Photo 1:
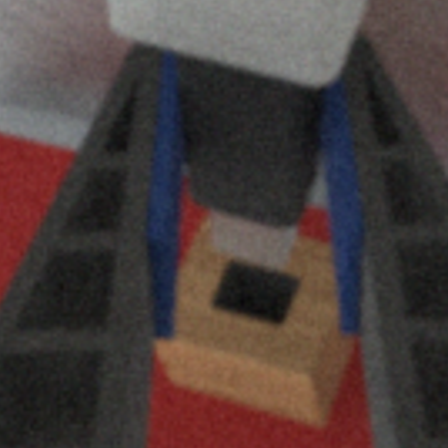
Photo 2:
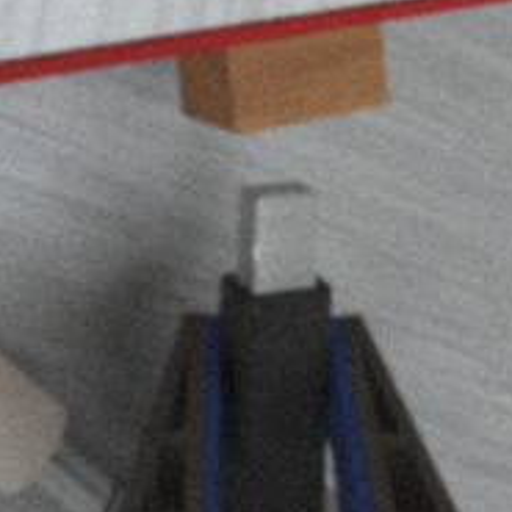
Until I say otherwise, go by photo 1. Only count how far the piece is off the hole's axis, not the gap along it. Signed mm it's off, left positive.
-1.8 mm
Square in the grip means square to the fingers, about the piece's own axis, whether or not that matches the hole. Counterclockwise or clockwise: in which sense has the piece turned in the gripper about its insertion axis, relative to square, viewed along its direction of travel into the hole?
Clockwise
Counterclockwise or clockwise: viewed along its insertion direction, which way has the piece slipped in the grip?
It has slipped clockwise in the grip.
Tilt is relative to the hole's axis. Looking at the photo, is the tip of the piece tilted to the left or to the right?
To the left.
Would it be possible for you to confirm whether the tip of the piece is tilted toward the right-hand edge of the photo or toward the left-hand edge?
It is tilted toward the left-hand edge.
